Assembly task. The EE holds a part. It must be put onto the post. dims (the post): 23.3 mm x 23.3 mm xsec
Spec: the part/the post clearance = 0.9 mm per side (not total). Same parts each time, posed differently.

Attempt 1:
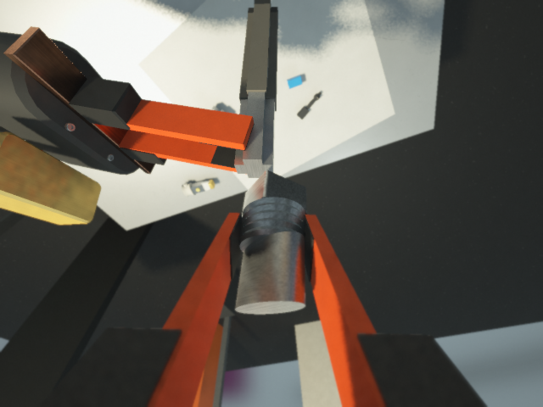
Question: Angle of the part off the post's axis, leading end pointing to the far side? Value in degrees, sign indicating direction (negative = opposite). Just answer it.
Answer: 12.0
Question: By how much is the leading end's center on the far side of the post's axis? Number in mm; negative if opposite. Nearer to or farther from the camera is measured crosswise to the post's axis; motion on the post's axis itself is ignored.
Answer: -1
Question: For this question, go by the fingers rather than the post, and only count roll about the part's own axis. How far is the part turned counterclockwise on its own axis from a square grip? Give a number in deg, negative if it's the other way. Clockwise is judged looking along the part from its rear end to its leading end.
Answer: -30.3
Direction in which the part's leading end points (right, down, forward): [0.07, -0.82, 0.57]

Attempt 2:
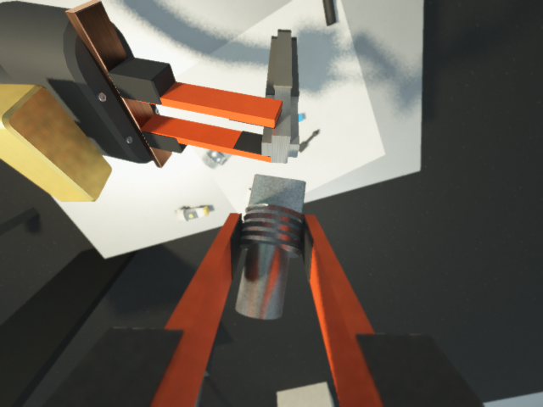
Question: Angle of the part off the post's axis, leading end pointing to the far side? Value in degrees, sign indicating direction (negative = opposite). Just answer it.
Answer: -13.3
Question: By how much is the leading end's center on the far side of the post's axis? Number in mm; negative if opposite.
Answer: 2
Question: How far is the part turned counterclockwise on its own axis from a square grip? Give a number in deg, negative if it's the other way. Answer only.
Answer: 1.0
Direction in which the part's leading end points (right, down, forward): [0.16, -0.92, 0.35]

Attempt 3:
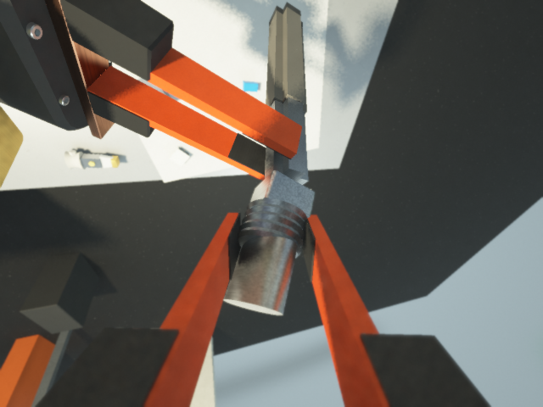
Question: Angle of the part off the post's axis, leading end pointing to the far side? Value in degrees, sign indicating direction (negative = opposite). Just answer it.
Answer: 7.9
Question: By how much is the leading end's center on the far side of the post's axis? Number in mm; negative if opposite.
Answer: 3
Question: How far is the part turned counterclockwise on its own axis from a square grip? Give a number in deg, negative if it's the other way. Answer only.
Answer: -27.6
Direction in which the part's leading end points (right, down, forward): [0.26, -0.83, 0.50]

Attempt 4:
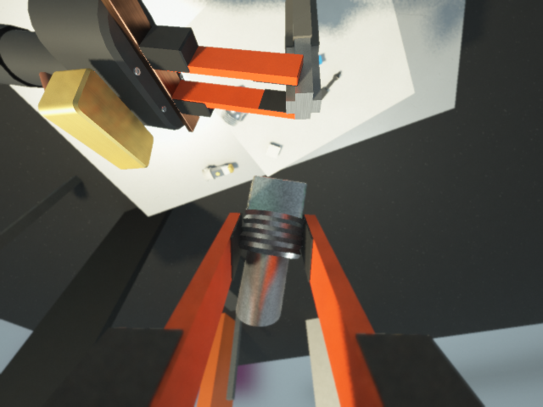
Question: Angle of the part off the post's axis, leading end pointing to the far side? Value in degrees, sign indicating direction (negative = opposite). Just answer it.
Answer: -9.0
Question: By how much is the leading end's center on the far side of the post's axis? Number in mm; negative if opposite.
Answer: -5
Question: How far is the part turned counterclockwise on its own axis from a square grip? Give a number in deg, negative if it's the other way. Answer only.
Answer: 3.2
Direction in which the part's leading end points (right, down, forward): [0.17, -0.96, 0.21]

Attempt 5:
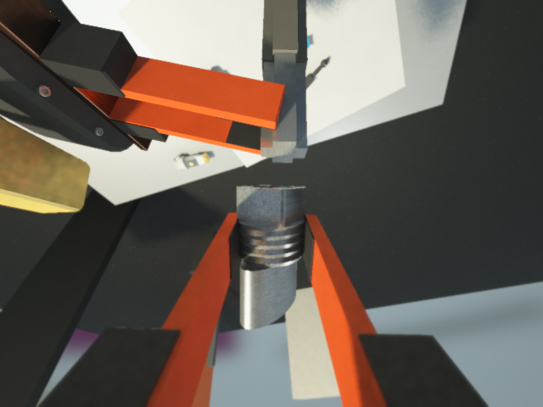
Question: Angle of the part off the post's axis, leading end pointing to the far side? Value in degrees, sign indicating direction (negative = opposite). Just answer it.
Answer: -21.0
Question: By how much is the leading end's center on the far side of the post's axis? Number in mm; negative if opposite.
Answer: 5
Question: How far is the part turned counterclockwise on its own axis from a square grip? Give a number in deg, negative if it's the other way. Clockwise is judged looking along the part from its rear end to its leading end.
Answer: 29.8
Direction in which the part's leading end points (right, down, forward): [0.01, -1.00, -0.09]

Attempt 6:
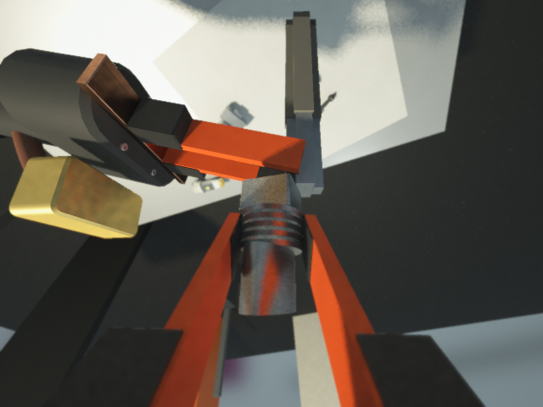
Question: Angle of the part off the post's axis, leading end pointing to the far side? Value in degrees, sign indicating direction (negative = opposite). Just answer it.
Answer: 3.4
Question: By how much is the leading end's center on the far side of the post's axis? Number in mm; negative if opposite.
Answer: -15
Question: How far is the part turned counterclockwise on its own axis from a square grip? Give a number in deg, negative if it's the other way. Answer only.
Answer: 19.8
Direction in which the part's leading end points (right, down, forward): [0.02, -0.91, 0.41]

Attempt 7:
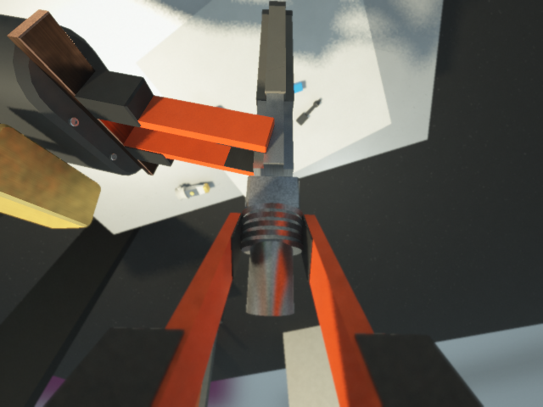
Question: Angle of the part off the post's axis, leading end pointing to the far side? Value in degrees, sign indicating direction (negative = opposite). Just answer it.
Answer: 0.0
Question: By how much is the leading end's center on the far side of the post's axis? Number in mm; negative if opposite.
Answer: 0
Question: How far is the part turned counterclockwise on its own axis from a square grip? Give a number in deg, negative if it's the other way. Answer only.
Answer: 0.0
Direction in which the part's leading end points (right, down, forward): [0.02, -0.91, 0.41]

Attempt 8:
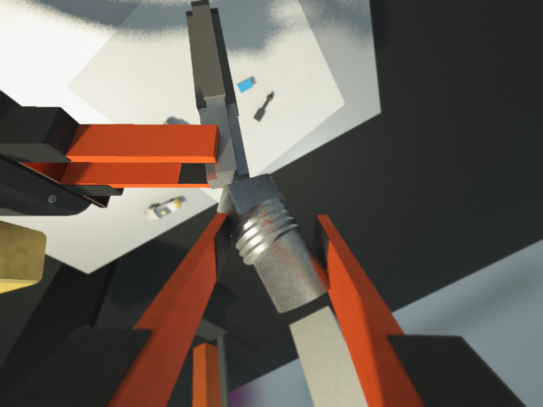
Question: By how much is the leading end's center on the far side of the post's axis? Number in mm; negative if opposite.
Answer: 1
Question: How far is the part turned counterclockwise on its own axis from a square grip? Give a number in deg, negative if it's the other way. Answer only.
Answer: -21.7
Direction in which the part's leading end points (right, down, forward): [-0.50, -0.80, 0.32]
